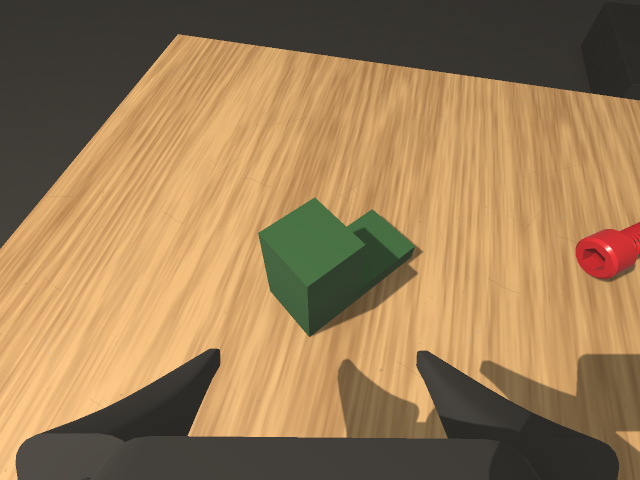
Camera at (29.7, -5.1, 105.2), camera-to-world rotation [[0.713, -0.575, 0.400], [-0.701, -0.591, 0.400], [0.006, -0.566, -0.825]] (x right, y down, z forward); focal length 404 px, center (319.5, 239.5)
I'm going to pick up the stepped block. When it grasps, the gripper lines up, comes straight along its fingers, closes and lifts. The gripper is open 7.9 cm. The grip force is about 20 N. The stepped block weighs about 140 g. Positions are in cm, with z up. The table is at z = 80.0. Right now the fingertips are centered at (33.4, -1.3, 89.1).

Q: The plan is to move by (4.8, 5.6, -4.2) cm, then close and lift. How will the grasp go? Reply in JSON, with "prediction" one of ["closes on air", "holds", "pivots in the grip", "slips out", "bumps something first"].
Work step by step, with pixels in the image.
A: Open fingertips: (243, 256) and (376, 257)
Their height above the table: 4.8 cm
Way in: clear.
The fingers overlap it by 3.4 cm from their tips.
Width at the pads: 5.7 cm
Once gripped, the pads press on it about 15° from head-on.
Weight: about 140 g
Center of mass: (325, 266)
The pads can hold that.
Answer: {"prediction": "holds"}

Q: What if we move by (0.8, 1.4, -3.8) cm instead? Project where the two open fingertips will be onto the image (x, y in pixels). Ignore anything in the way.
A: (230, 350) and (387, 352)

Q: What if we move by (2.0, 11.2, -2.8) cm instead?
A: (143, 215) and (277, 216)

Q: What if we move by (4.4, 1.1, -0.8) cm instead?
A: (284, 281) and (451, 283)

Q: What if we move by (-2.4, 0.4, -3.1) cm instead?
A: (185, 409) and (361, 411)

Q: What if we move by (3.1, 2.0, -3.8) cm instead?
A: (259, 313) and (408, 315)

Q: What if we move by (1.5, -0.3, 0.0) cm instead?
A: (254, 337) and (444, 339)

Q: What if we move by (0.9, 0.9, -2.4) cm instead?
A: (234, 347) and (403, 349)
